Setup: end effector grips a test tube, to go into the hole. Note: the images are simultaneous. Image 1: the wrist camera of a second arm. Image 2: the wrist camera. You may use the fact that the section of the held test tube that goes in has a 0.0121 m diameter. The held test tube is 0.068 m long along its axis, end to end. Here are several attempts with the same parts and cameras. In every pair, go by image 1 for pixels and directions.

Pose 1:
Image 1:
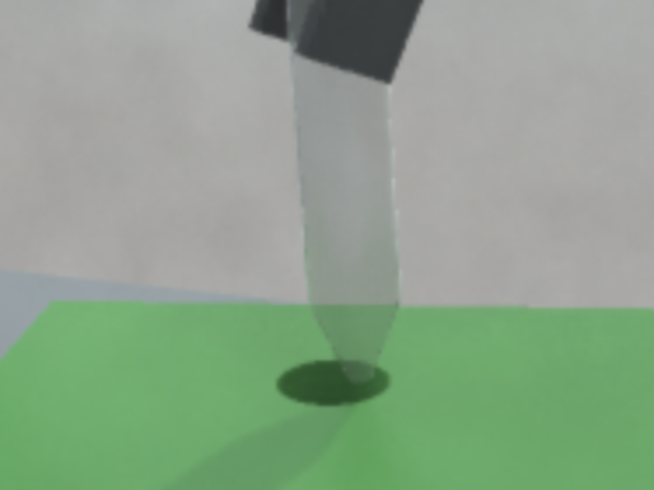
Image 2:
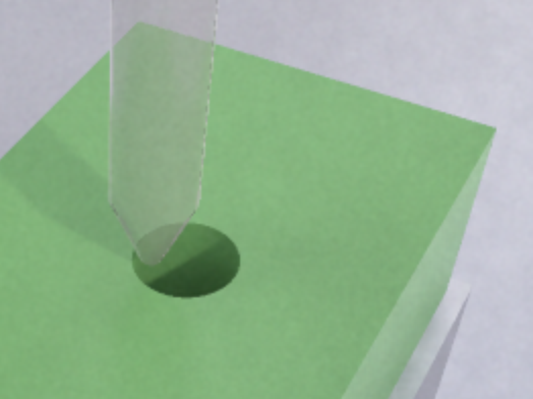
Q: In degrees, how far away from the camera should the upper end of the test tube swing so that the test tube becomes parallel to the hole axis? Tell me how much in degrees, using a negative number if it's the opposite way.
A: -2
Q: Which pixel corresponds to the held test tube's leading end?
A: (359, 378)

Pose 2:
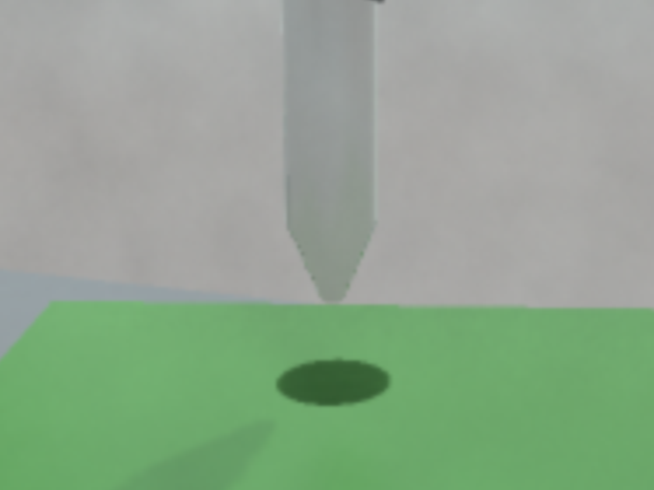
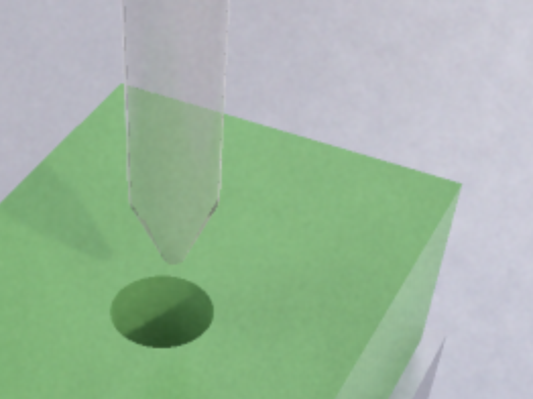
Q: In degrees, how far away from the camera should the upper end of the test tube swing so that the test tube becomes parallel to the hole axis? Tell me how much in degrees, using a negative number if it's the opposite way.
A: -1
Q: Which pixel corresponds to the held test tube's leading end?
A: (332, 298)

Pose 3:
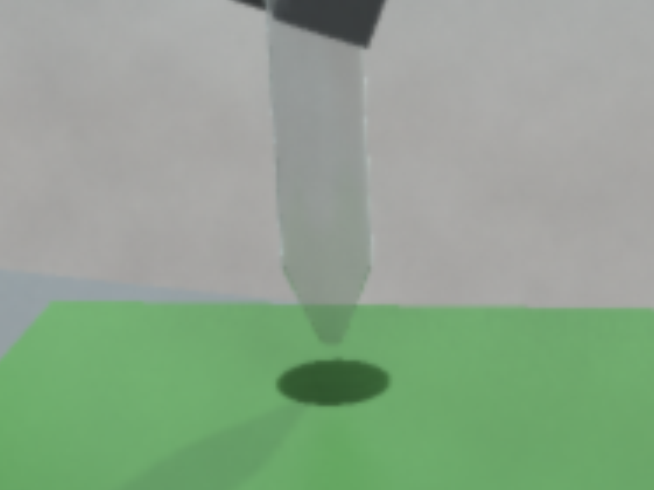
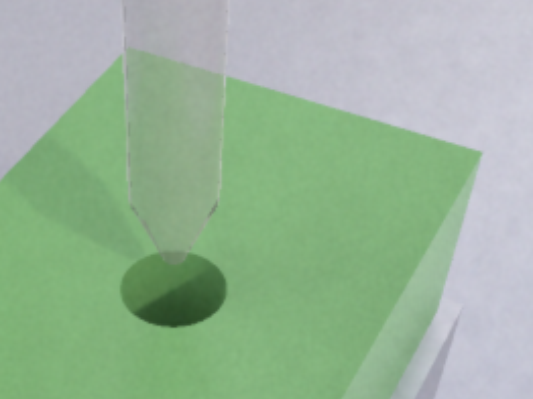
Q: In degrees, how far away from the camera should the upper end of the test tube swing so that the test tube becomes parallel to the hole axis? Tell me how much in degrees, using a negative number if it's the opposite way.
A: 0
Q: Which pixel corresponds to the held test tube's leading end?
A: (331, 340)

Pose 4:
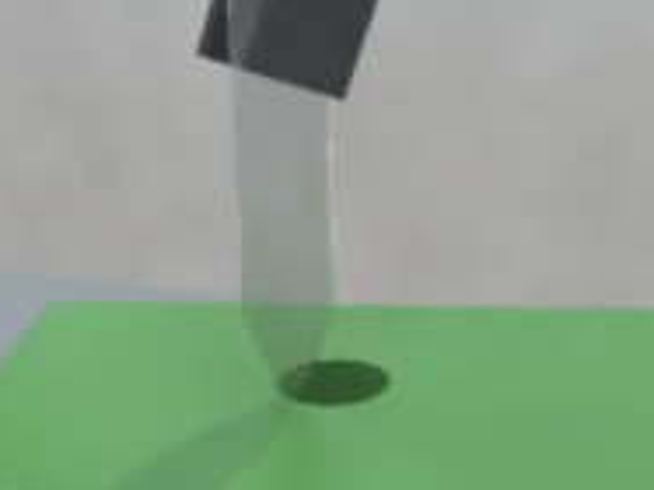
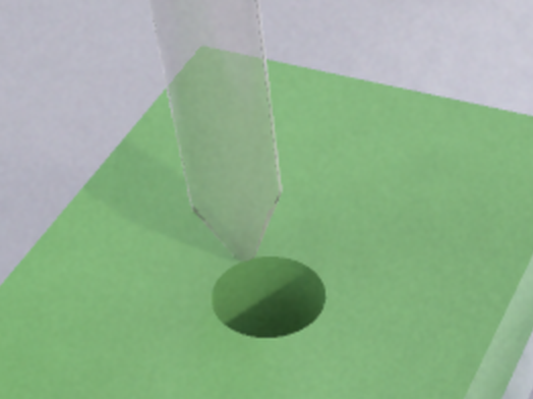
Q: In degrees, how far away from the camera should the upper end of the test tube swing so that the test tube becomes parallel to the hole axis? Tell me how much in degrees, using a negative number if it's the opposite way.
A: 5
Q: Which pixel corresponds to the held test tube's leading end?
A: (291, 387)

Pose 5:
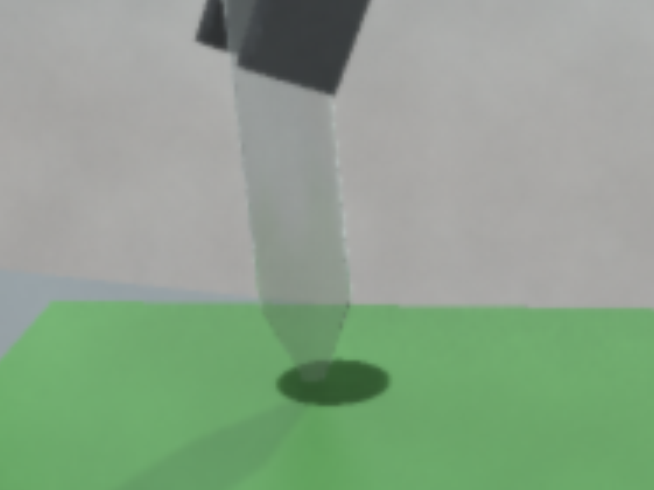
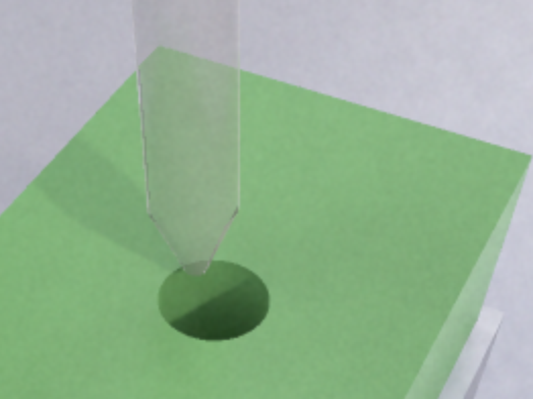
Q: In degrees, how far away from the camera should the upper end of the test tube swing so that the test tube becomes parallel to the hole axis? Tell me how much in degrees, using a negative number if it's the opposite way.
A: 4
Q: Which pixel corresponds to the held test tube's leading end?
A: (313, 376)

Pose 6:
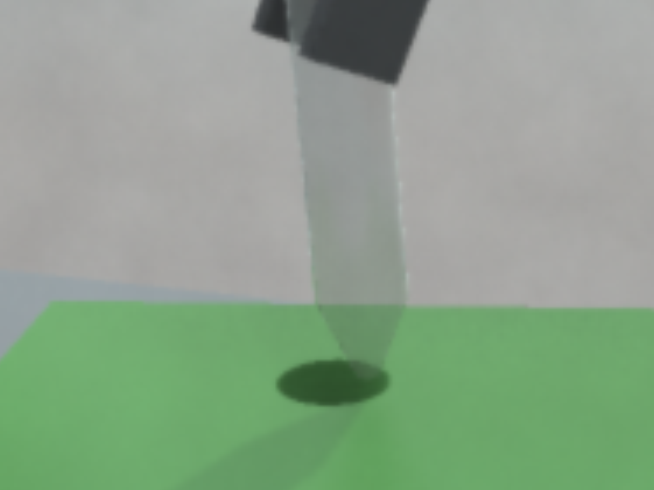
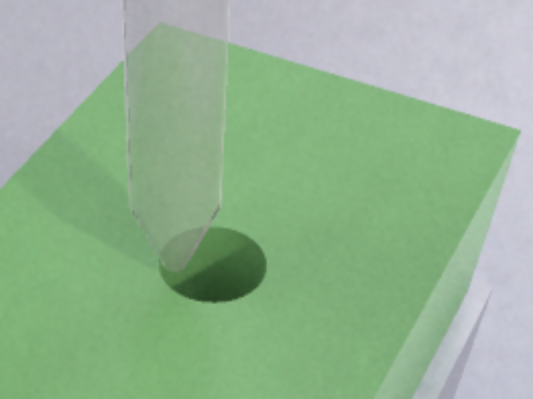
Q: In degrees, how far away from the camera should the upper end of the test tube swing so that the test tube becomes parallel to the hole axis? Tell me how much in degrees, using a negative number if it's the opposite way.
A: 2
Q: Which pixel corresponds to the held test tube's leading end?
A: (367, 374)
